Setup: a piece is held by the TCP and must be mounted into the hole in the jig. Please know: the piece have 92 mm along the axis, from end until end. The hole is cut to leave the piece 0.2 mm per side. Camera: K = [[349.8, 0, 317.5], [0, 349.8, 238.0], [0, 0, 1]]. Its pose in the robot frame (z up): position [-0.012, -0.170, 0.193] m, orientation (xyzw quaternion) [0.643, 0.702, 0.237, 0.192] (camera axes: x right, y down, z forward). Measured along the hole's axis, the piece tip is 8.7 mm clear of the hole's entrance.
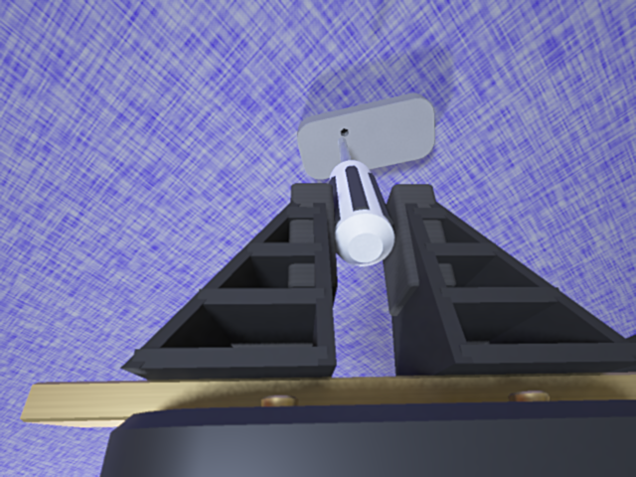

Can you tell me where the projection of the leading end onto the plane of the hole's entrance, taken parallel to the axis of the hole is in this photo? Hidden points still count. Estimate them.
(340, 134)

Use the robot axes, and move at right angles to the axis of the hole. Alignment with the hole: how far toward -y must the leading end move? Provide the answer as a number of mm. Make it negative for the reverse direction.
-2.0

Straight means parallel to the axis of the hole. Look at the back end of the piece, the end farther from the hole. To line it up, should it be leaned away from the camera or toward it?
Away

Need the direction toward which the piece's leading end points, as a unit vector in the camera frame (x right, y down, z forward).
[0.00, -0.49, 0.87]

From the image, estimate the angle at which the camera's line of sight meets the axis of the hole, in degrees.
20

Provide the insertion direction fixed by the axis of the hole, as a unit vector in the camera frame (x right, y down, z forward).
[-0.03, -0.58, 0.81]

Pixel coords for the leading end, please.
(341, 140)

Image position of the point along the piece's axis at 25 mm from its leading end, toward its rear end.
(345, 157)

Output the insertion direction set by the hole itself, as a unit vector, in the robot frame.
[0.00, 0.00, -1.00]

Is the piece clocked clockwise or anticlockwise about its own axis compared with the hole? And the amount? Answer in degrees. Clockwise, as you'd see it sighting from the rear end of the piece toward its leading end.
Can't tell exactly from this view: somewhere between 34° clockwise and 5° clockwise. A closer look or another angle would help.

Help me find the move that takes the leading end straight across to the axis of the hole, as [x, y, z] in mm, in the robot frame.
[-1.0, 2.0, 0.0]

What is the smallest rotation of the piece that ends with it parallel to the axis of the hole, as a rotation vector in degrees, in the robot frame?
[-3, 6, 0]

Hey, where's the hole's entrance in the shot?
(344, 132)

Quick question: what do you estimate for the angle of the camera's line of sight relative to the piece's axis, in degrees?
14
